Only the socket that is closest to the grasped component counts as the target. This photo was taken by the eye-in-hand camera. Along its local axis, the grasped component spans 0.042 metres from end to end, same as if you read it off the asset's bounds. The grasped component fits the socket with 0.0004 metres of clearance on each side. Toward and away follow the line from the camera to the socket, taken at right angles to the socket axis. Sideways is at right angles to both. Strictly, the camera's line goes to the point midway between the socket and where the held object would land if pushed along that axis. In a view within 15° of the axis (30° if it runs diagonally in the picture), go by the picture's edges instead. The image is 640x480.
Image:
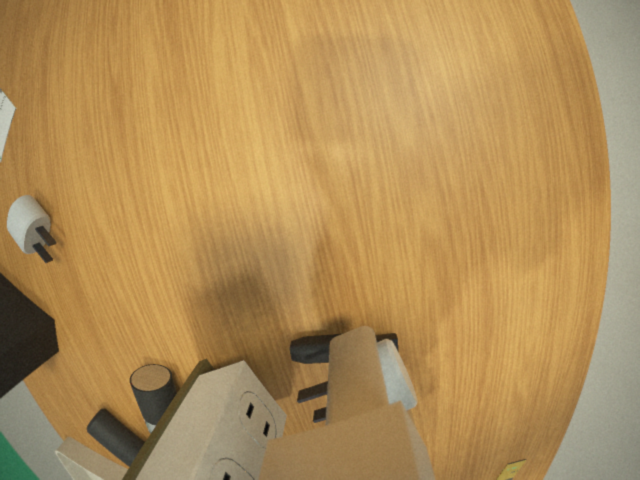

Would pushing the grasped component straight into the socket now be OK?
Yes. It's lined up and straight, so slide it straight in.
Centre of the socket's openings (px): [258, 420]
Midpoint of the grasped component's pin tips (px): [305, 407]
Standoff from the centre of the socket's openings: 23.4 mm
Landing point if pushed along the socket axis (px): [258, 420]
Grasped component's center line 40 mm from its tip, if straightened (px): [400, 373]
